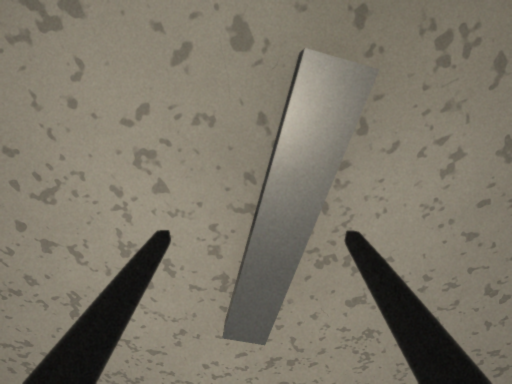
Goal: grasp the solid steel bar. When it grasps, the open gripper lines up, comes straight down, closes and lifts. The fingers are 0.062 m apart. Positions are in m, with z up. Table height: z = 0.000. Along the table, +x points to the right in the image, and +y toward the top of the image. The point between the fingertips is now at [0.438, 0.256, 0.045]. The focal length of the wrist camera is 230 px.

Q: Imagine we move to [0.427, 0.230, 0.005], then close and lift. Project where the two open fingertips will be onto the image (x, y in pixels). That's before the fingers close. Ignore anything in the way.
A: [181, 232] and [293, 232]

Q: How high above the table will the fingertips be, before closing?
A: 0.005 m

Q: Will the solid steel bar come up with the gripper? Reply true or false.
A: false
